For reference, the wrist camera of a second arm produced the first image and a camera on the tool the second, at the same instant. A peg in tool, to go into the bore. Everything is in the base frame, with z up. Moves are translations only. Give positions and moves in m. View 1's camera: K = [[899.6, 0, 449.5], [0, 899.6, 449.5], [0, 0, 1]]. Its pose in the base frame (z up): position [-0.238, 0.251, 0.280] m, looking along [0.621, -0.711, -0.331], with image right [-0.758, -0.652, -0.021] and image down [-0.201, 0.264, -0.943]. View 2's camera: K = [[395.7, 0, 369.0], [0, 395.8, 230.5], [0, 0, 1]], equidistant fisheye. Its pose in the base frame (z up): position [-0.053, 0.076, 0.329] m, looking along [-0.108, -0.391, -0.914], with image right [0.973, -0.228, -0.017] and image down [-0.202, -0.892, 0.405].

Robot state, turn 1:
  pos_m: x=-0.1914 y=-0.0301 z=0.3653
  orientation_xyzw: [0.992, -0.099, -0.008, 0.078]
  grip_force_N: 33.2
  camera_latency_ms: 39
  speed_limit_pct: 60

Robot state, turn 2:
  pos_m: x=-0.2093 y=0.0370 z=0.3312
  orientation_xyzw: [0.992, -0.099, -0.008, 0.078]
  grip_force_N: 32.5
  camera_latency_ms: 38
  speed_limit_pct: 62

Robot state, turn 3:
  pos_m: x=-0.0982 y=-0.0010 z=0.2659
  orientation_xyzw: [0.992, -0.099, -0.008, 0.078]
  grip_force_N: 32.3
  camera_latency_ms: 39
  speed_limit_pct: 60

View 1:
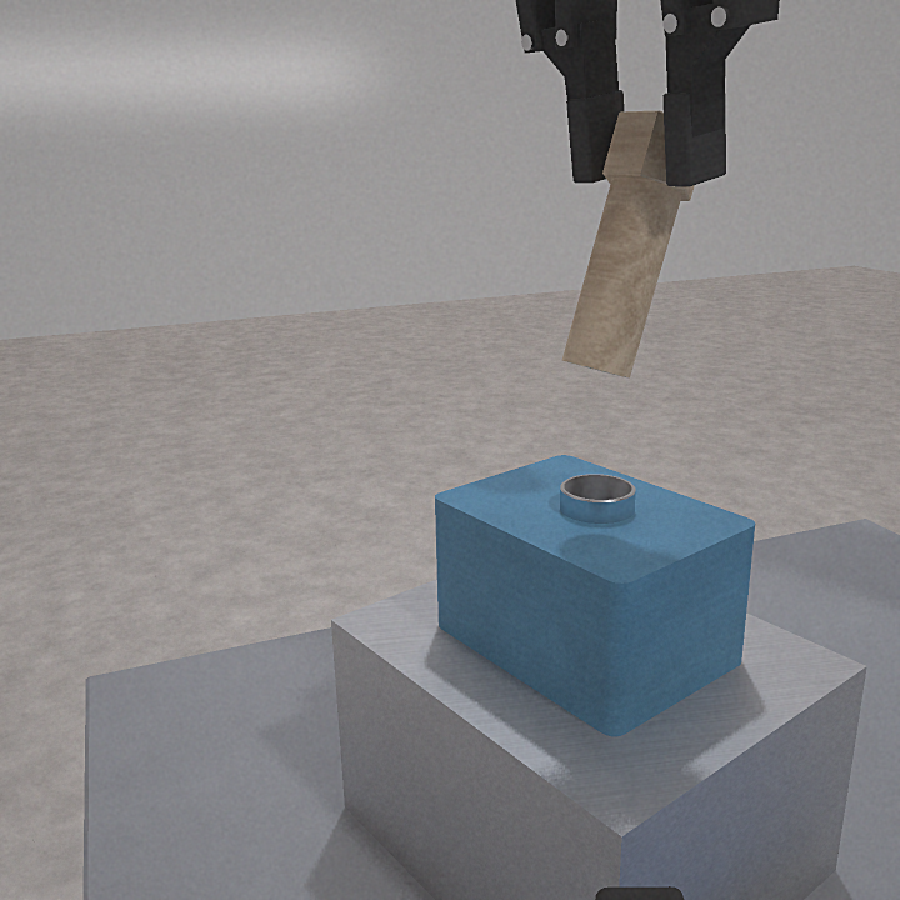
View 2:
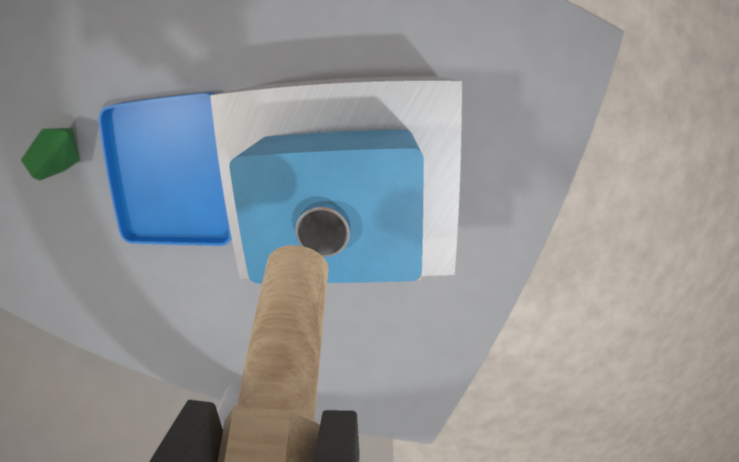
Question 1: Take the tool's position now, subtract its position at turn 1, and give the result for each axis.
x=0.0932 y=0.0291 z=-0.0994
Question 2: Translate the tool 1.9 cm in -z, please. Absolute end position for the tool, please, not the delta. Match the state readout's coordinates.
x=-0.0982 y=-0.0010 z=0.2469
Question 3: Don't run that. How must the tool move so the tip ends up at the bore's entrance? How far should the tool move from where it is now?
x=0.0016 y=-0.0065 z=-0.0416
